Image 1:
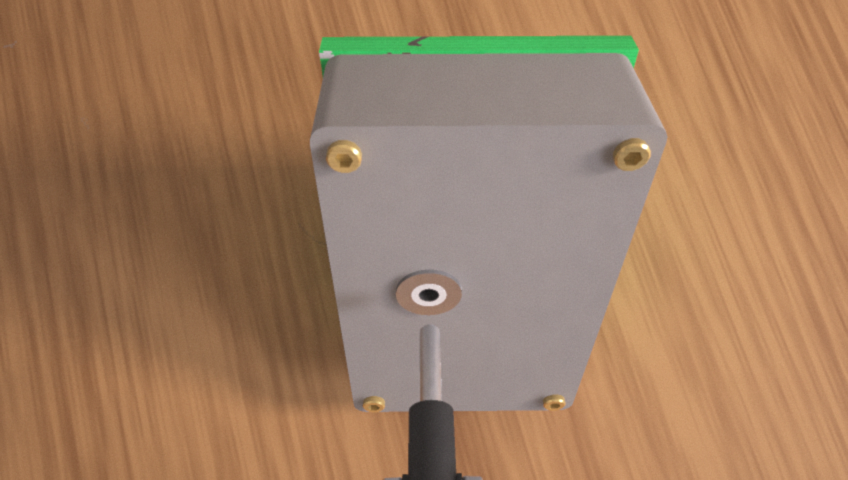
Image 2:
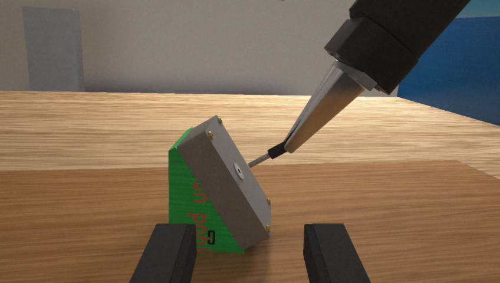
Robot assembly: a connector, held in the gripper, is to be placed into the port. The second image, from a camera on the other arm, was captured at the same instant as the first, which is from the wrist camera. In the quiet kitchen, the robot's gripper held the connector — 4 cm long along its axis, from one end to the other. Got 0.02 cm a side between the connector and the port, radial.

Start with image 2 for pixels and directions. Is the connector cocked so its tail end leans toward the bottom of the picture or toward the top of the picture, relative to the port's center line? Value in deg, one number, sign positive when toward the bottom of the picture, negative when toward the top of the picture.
0
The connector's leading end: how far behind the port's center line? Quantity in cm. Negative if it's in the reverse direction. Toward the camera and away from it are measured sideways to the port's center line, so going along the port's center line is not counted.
0.00
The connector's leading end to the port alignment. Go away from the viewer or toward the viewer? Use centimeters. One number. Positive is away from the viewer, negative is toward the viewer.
0.00
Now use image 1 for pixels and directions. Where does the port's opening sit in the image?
[428, 295]
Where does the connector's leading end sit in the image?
[429, 328]
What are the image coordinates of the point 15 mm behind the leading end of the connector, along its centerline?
[430, 396]
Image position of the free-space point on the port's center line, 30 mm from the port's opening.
[431, 429]
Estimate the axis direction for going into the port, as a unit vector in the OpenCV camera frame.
[-0.01, -0.71, 0.70]
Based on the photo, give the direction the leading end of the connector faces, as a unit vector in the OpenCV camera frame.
[-0.01, -0.71, 0.70]
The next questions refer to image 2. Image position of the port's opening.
[239, 171]
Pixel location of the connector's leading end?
[249, 165]
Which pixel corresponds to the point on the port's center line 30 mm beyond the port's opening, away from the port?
[273, 152]
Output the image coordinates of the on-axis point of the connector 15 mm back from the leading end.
[266, 156]
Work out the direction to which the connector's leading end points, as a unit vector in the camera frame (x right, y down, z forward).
[-0.86, 0.47, 0.18]
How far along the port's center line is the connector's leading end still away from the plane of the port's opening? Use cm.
0.86 cm
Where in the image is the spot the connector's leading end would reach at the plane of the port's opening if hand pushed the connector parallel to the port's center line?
[239, 171]
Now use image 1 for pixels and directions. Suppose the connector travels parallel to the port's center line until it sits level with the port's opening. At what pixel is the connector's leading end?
[428, 295]
